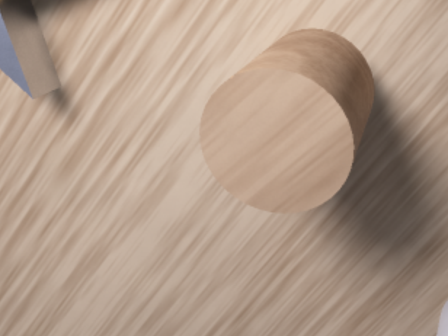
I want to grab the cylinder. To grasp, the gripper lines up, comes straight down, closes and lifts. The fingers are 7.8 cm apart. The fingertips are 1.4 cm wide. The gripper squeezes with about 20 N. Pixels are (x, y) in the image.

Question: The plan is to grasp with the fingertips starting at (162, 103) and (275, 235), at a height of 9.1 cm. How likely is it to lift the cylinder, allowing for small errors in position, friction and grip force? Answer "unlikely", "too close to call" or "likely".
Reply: unlikely
